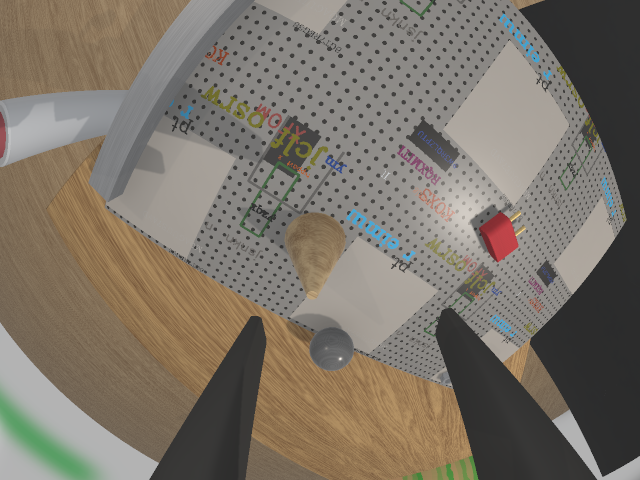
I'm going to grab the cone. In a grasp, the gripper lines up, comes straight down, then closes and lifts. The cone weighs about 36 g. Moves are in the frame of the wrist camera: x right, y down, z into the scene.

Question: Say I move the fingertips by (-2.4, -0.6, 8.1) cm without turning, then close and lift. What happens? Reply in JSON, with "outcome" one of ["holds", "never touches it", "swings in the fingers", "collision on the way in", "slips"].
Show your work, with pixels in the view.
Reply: Open fingertips: (253, 284) and (358, 282)
Their height above the table: 5.0 cm
Way in: clear.
The fingers overlap it by 2.4 cm from their tips.
Width at the pads: 1.9 cm
Once gripped, the pads press on it about 20° from head-on.
Weight: about 36 g
Center of mass: (314, 253), 0.5 cm horizontally from the middle of where it's gripped
The pads can hold that.
Answer: {"outcome": "holds"}

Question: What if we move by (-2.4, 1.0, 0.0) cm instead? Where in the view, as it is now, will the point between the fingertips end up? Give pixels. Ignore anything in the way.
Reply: (295, 350)

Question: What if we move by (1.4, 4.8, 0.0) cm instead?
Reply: (378, 418)

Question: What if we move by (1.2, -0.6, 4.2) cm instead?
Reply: (365, 293)

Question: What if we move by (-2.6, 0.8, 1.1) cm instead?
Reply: (294, 336)

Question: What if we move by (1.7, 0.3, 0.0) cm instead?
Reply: (393, 333)

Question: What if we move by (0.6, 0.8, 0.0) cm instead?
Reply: (368, 345)

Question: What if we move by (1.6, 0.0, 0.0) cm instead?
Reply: (391, 326)

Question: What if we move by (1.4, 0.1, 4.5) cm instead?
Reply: (367, 303)
